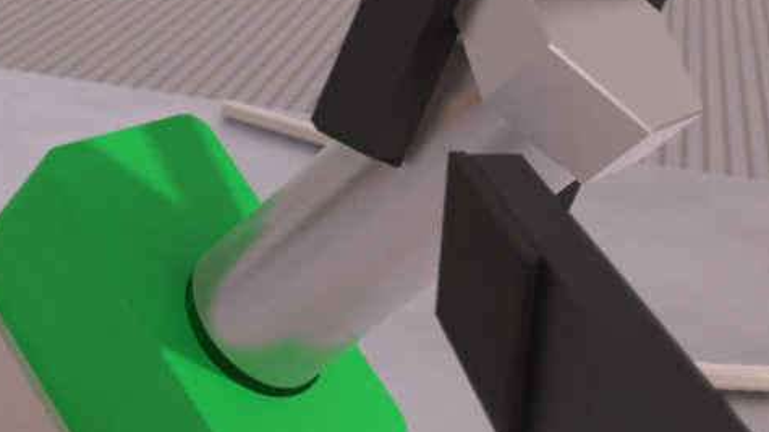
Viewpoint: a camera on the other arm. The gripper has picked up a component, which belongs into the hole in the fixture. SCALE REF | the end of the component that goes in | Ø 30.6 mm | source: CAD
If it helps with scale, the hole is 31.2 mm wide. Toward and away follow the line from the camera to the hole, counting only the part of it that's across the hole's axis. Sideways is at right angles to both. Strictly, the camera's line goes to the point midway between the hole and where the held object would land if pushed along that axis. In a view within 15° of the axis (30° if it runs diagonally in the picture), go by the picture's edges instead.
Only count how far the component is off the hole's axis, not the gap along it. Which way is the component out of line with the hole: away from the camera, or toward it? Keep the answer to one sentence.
It is out of line toward the camera.

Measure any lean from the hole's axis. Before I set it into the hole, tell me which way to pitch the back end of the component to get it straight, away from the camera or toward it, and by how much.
Toward the camera by 5°

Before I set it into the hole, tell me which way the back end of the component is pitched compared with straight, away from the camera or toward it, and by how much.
Away from the camera by 5°

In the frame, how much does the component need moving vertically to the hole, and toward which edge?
0.8 mm, toward the bottom edge

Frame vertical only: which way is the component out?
Toward the top

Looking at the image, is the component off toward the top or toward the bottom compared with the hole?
It's off toward the top of the image.
